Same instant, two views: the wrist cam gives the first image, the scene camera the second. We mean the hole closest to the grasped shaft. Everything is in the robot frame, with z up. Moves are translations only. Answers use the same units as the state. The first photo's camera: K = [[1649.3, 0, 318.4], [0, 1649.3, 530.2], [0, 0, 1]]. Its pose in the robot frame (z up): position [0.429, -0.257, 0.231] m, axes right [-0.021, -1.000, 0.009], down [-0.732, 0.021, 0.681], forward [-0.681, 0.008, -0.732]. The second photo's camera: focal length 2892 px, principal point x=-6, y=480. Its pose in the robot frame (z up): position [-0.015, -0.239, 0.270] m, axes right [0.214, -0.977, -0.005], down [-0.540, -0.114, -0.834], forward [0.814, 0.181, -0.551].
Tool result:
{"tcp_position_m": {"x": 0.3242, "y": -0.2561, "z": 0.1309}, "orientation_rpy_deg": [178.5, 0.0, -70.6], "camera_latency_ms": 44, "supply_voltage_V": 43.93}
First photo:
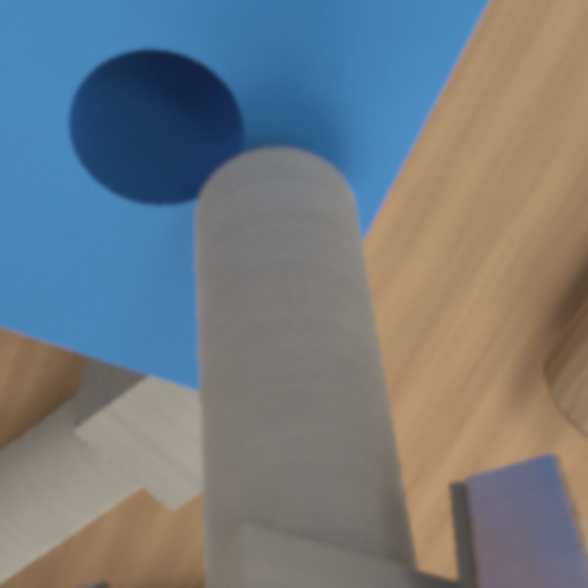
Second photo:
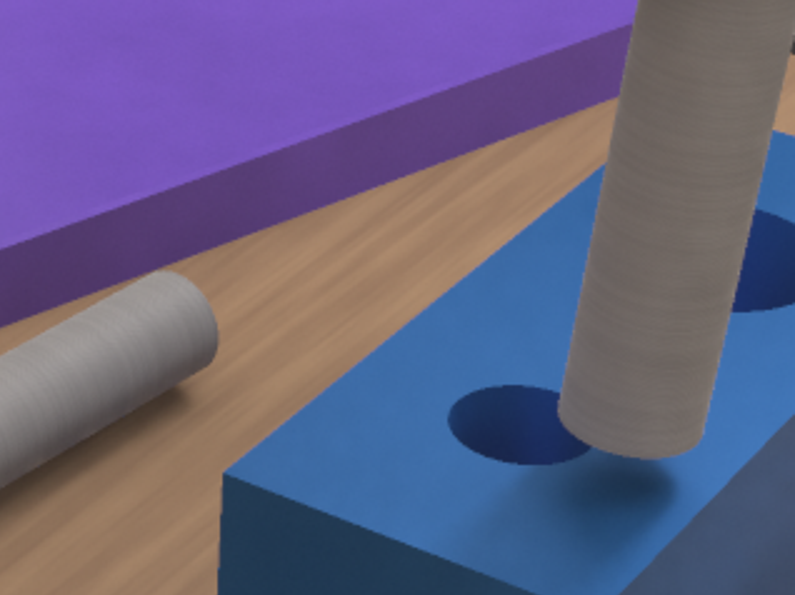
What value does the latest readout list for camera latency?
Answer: 44 ms

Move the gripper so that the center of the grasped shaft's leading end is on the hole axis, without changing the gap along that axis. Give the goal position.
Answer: {"x": 0.3323, "y": -0.2421, "z": 0.1309}
